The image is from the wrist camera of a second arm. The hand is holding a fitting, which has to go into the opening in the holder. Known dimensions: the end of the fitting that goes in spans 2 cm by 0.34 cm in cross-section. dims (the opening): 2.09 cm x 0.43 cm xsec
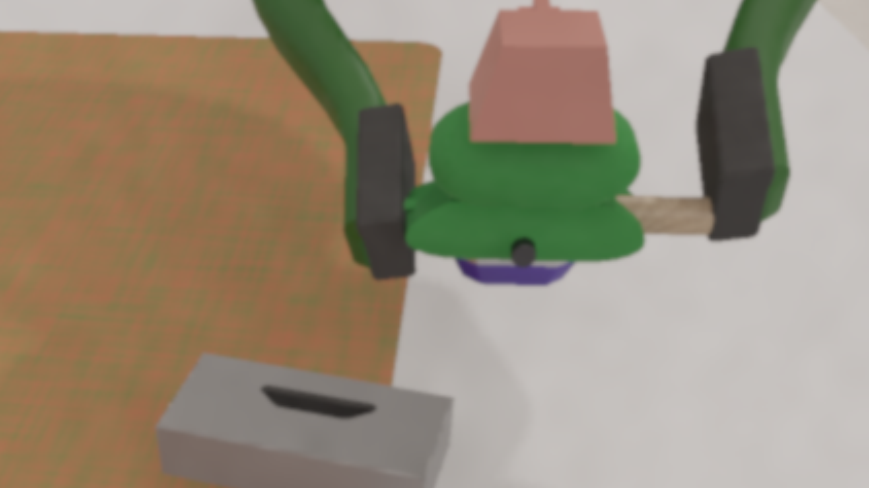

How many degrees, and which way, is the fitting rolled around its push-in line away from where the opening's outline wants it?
13° counterclockwise.
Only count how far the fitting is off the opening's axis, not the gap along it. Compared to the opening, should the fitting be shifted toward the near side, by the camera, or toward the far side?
Toward the far side, 2.6 mm.
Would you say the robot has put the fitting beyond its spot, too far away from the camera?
No
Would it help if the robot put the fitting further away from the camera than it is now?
Yes
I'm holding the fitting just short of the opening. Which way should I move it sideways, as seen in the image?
Left.
